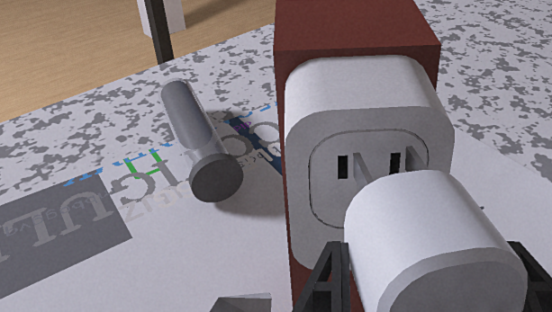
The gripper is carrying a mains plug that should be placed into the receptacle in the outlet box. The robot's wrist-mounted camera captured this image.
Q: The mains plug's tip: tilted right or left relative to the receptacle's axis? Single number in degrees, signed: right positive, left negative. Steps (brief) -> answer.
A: Tip at (381, 178)
30 mm back along its center line: (428, 267)
If it were straight, that would be at (408, 283)
The difference has a component of 23.5 px right
At about 5.4 px/mm, that's 23.5 / 5.4 = 4.4 mm
Its rear end leans asin(4.4 / 30) = 8° that way, so its tip points left
Answer: -8

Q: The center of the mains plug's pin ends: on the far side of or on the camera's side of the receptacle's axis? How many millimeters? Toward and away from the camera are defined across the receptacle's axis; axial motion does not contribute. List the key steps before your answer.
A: Tip at (381, 178), receptacle at (368, 182)
Gap along the axis ≈ 3.0 mm
Pushed straight in, it lands at (379, 170)
Its miss has a component of 8.8 px towards the camera
Scale that way ≈ 3.09 px/mm
Offset = 8.8 / 3.09 = 2.8 mm
Answer: Camera's side, 2.8 mm

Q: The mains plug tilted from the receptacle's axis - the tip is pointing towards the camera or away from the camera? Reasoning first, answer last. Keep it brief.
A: If it were straight, the mains plug would be seen about 42° from end-on
It's seen about 37° from end-on
Its rear end leans 42 - 37 = 5° towards the camera, so its tip points away from the camera
Answer: Away

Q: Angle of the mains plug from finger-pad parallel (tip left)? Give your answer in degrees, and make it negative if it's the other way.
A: 12

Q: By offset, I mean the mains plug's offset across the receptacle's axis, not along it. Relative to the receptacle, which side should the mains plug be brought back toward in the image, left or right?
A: Left

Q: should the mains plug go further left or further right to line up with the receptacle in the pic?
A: further left
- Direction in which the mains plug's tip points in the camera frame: [-0.20, -0.39, 0.90]
